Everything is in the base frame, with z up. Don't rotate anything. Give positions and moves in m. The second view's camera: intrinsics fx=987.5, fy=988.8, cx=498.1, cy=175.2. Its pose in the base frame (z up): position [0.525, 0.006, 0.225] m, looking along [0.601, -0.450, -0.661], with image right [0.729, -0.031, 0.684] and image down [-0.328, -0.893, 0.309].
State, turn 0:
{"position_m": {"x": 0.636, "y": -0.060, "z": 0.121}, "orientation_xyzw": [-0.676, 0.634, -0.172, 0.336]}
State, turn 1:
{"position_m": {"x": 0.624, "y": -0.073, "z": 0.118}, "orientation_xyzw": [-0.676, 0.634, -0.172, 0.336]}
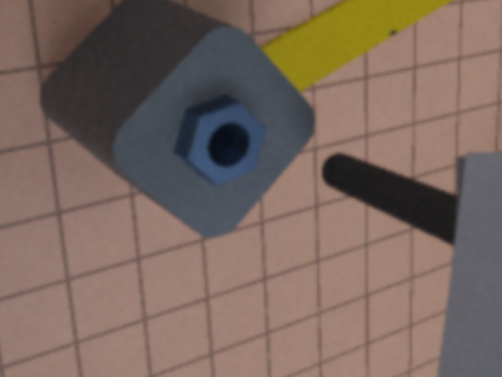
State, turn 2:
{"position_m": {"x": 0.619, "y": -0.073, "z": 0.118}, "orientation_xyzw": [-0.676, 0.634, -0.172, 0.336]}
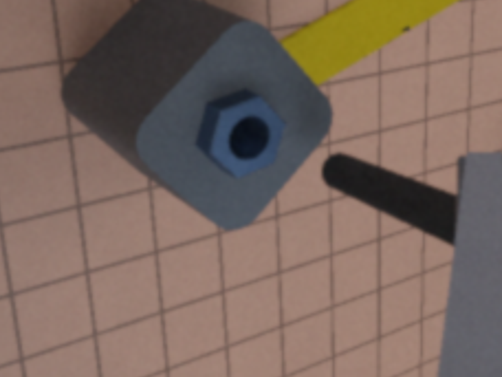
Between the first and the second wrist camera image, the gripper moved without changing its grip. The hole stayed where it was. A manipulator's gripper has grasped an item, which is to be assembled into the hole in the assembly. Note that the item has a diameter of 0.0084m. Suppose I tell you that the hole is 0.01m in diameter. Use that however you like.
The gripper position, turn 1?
{"x": 0.624, "y": -0.073, "z": 0.118}
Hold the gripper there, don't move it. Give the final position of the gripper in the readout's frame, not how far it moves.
{"x": 0.619, "y": -0.073, "z": 0.118}
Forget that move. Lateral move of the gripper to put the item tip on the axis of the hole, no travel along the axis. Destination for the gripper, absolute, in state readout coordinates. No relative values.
{"x": 0.602, "y": -0.061, "z": 0.118}
